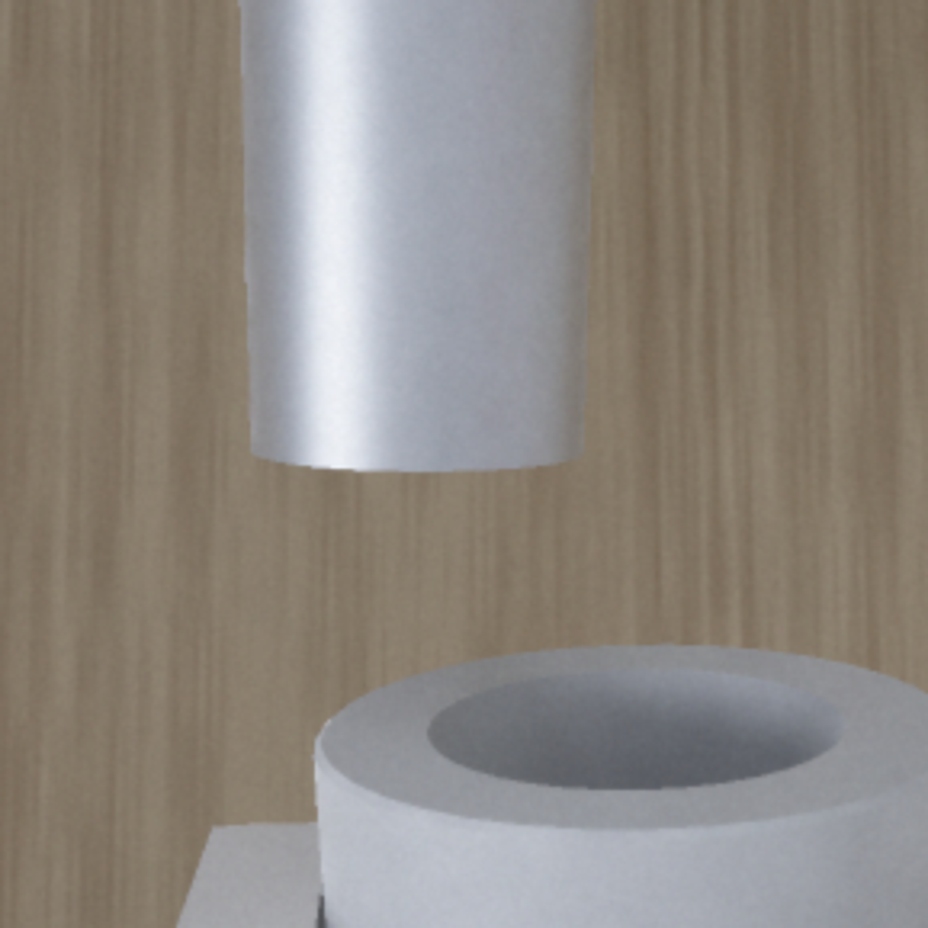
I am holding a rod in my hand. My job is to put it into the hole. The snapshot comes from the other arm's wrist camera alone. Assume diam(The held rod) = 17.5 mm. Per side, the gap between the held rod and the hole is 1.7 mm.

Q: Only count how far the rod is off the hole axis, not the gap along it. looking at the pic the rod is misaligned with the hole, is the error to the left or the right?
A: to the left
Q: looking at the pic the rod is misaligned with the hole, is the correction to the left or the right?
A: to the right
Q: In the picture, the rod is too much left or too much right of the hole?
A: Too much left
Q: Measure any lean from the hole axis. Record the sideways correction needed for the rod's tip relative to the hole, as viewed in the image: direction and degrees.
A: Right, 3°
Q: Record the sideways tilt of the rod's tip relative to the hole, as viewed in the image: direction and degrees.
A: Left, 3°
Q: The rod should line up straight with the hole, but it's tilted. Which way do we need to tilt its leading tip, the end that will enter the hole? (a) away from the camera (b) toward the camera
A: a
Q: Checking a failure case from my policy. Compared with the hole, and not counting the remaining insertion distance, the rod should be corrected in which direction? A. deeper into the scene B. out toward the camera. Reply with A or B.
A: B
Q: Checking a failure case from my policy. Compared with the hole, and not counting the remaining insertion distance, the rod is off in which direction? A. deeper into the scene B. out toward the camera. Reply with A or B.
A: A
